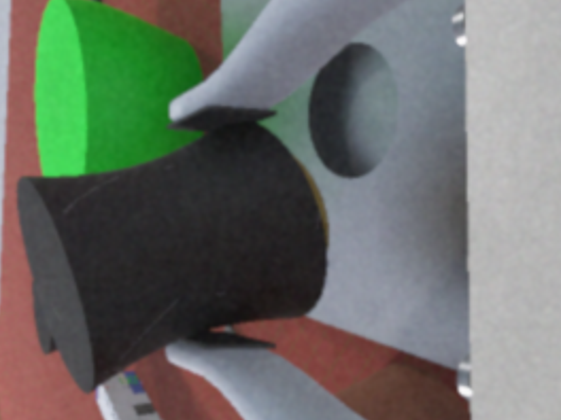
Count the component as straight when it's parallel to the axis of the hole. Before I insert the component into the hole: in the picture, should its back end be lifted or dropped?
Lifted
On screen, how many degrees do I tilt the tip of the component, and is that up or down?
12°, down
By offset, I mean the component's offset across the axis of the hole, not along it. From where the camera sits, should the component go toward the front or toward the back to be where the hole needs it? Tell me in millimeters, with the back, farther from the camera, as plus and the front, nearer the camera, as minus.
+7.8 mm
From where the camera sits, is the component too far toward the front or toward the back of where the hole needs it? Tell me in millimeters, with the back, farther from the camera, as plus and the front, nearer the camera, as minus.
-7.8 mm
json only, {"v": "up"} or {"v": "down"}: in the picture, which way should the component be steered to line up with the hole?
{"v": "up"}
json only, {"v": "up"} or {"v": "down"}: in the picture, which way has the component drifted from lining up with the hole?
{"v": "down"}
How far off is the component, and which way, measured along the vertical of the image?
22.1 mm toward the bottom
